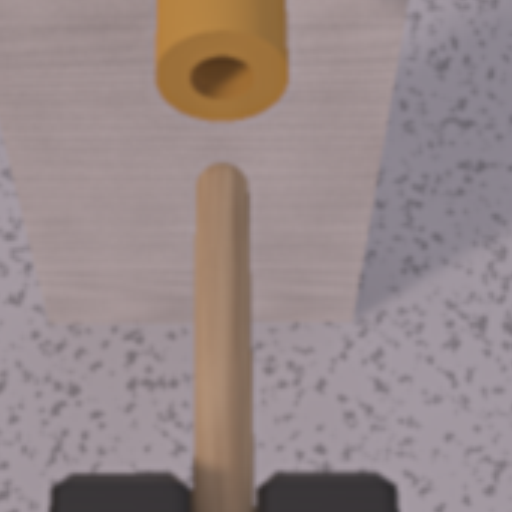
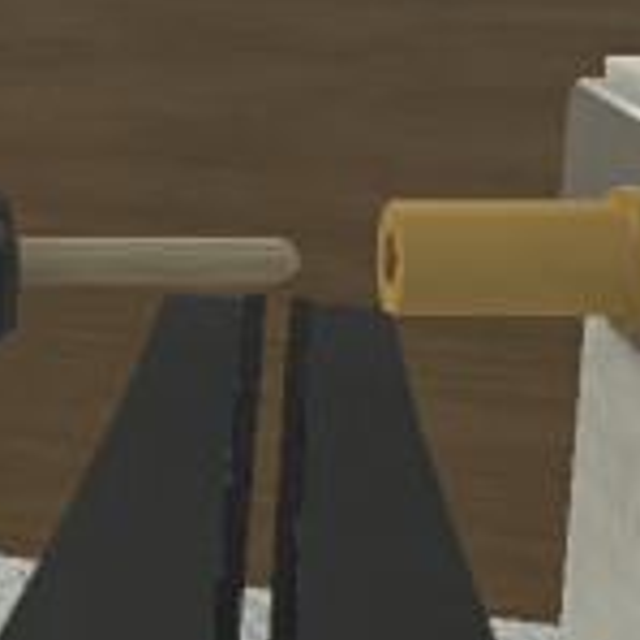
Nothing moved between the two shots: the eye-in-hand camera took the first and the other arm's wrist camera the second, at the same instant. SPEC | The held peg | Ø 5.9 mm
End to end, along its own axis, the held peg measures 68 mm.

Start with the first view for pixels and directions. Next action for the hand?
It's lined up and straight, so push it straight in.
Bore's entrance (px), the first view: [222, 78]
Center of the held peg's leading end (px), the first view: [222, 168]
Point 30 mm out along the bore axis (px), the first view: [223, 299]
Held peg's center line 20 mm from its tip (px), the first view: [223, 323]
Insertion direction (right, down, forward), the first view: [-0.01, -0.88, 0.48]
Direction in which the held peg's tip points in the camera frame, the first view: [-0.01, -0.88, 0.48]
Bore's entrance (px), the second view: [390, 258]
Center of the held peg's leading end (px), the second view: [298, 260]
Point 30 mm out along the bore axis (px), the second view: [173, 258]
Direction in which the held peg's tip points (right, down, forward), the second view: [1.00, 0.00, 0.10]
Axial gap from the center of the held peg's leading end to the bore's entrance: 12.8 mm
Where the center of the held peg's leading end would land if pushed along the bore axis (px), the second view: [389, 260]
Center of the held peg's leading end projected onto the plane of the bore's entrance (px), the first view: [221, 80]
